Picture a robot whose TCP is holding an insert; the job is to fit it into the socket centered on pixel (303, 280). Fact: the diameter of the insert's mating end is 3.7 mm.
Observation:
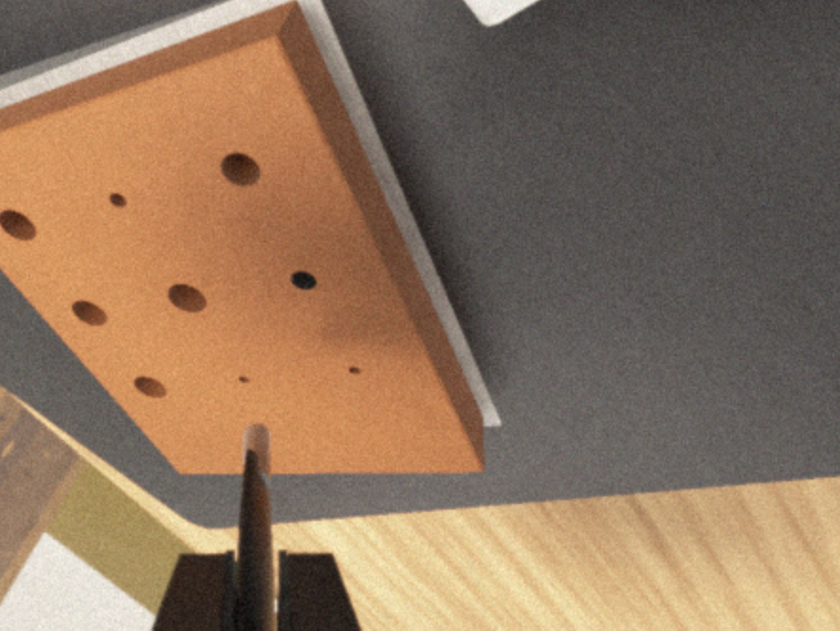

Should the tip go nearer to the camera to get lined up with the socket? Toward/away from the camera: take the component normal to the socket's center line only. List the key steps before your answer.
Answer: Tip at (257, 434), socket at (303, 280)
Gap along the axis ≈ 22.1 mm
Pushed straight in, it lands at (290, 315)
Its miss has a component of 37.2 px further from the camera
Scale that way ≈ 4.02 px/mm
Offset = 37.2 / 4.02 = 9.3 mm
So: yes

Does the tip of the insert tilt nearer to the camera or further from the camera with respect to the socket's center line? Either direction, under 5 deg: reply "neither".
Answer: further

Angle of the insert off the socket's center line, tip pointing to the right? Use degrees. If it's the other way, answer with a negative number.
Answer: -9

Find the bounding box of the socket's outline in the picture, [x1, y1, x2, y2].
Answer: [290, 271, 316, 290]

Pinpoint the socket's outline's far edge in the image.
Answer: (301, 289)

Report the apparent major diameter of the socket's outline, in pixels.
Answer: 27

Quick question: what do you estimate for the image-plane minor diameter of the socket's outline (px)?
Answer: 18

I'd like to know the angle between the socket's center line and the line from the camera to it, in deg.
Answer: 48
